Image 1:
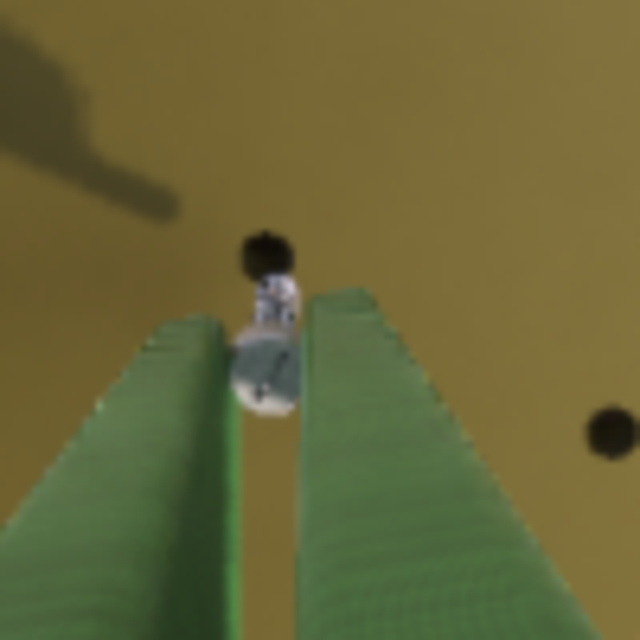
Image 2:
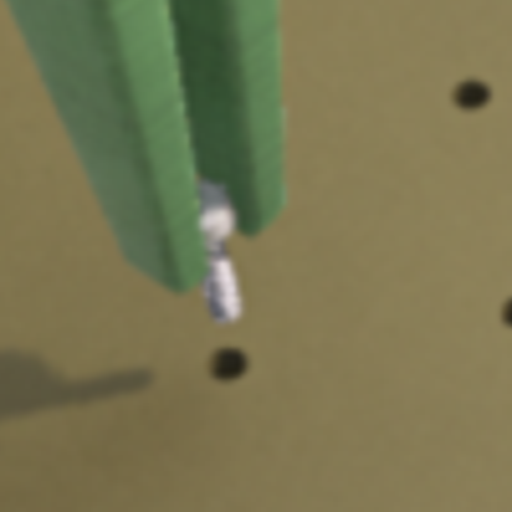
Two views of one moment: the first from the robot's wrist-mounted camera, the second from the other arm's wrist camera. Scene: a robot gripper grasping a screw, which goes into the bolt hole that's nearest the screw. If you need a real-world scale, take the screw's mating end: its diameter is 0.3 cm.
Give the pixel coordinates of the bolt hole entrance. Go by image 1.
(266, 258)
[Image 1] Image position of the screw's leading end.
(277, 293)
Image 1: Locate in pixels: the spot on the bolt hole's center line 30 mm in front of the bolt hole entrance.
(251, 401)
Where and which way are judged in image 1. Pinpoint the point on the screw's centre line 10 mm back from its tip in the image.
(272, 340)
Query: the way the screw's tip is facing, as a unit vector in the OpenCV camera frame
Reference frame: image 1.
[0.07, -0.26, 0.96]
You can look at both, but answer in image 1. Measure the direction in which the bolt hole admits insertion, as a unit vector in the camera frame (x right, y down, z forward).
[0.07, -0.26, 0.96]
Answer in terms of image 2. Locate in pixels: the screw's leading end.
(224, 310)
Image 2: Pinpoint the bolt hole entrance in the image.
(227, 364)
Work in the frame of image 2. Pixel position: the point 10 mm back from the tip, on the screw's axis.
(209, 247)
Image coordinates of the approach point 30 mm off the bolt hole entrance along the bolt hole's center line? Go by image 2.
(179, 170)
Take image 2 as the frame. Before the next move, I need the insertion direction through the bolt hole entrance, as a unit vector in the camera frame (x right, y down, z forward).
[-0.01, 0.54, 0.84]
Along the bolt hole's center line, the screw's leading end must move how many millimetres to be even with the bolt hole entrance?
8 mm
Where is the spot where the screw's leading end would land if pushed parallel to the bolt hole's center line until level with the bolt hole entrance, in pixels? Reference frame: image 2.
(236, 359)
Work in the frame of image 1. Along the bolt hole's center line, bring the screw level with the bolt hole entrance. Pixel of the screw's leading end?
(280, 260)
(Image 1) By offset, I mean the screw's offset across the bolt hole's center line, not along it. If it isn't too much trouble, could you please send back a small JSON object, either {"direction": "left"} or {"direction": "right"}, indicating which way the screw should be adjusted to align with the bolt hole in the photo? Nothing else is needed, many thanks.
{"direction": "left"}
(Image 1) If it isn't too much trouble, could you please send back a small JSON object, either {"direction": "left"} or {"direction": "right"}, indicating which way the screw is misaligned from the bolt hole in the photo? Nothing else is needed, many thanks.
{"direction": "right"}
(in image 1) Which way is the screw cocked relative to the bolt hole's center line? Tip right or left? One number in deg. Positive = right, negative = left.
0.1
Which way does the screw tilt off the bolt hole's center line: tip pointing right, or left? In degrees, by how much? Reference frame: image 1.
0.1 degrees right
